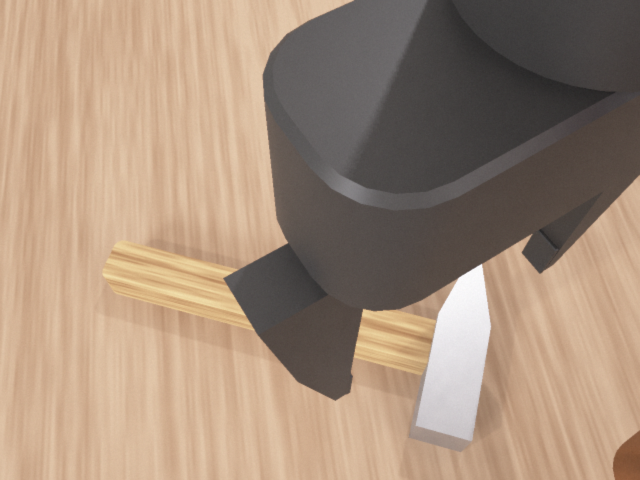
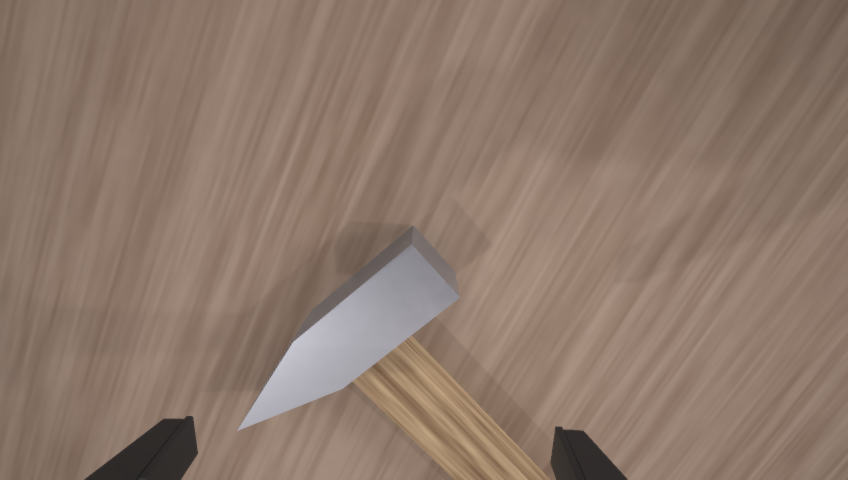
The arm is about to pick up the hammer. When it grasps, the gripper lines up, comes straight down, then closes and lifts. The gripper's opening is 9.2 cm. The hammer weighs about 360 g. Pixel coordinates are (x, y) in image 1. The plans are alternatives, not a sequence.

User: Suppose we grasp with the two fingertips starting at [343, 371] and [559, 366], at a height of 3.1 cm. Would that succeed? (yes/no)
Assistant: no

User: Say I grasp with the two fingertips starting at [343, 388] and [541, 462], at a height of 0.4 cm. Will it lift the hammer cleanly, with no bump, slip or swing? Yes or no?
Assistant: Yes

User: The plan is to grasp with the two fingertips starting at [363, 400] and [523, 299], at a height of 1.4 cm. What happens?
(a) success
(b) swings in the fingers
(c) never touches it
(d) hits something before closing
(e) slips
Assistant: a
